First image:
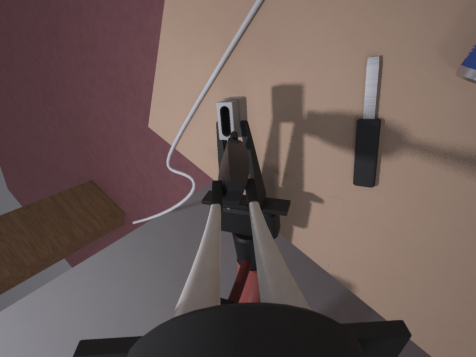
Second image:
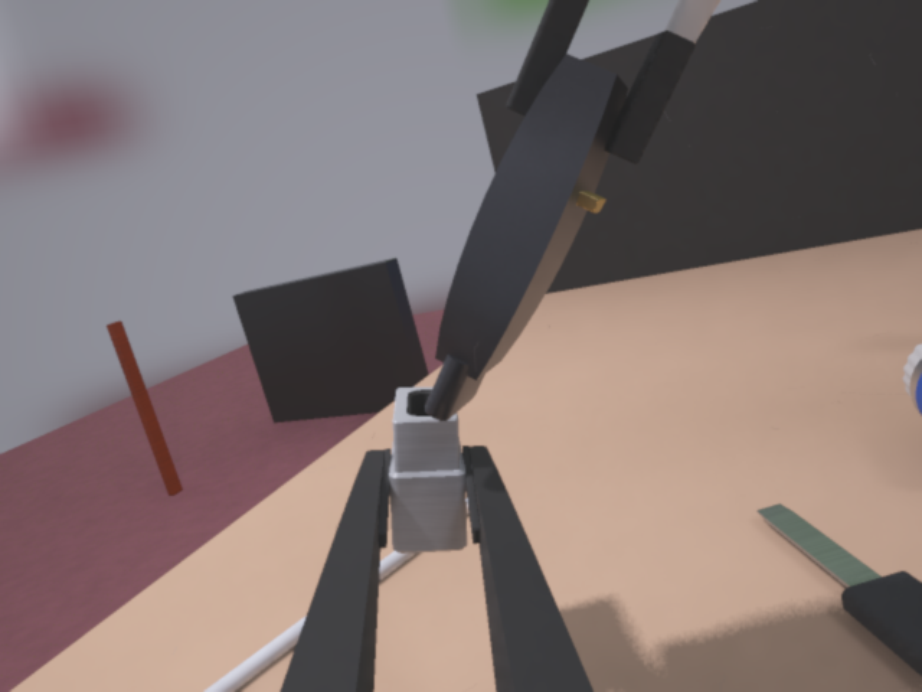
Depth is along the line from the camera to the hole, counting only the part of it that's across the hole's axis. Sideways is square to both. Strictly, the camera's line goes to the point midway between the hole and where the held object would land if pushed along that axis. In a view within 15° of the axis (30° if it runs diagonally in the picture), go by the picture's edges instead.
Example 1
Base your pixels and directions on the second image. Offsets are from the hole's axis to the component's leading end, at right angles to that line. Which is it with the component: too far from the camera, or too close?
Too close to the camera, 19.6 mm.
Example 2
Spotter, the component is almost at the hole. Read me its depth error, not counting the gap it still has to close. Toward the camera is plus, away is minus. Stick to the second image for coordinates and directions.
+19.6 mm
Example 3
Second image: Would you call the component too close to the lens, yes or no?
Yes
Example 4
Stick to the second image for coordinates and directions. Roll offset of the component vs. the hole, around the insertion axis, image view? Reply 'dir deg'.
cw 23
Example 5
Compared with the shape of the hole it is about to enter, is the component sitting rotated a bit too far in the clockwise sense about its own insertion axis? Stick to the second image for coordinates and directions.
Yes
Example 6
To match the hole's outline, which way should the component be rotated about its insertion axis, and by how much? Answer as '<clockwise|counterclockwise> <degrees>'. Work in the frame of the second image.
counterclockwise 23
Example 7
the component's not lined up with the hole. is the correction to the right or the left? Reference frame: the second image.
to the left
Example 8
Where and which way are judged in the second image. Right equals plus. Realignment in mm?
-6.8 mm
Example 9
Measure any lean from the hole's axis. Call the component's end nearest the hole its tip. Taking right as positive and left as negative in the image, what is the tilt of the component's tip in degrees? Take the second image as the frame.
-23°
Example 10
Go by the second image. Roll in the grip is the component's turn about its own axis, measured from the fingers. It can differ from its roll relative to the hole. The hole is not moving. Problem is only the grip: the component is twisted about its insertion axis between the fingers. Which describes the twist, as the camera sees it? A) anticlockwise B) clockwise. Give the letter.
B
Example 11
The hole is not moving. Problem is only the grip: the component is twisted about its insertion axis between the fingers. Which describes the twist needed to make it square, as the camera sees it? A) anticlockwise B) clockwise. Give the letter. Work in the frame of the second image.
A
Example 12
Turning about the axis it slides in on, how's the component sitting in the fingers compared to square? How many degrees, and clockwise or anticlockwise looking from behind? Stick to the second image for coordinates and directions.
19 degrees clockwise
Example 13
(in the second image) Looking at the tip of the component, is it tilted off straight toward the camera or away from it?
Away
